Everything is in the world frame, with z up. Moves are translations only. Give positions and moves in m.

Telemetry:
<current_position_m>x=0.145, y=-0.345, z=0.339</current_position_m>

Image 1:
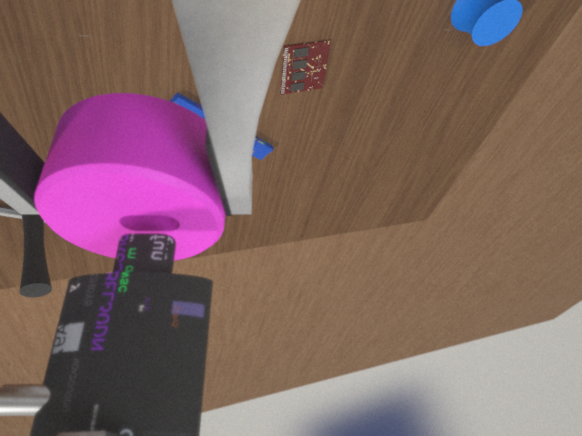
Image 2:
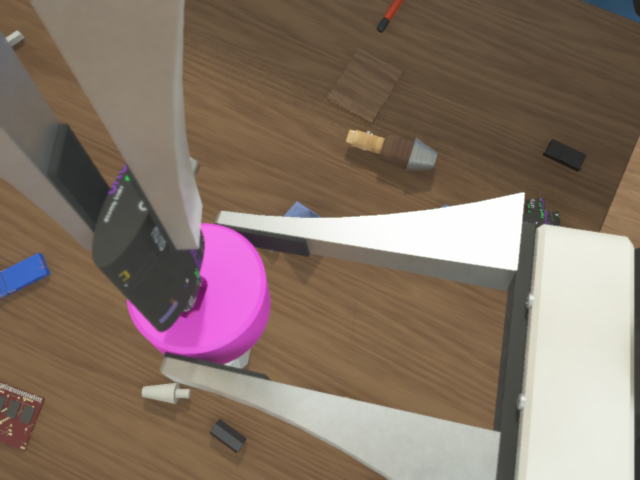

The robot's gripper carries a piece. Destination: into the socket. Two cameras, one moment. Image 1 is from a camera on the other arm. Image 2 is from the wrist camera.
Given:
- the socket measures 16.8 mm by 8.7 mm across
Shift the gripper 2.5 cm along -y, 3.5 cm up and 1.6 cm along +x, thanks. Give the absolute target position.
x=0.161, y=-0.370, z=0.374
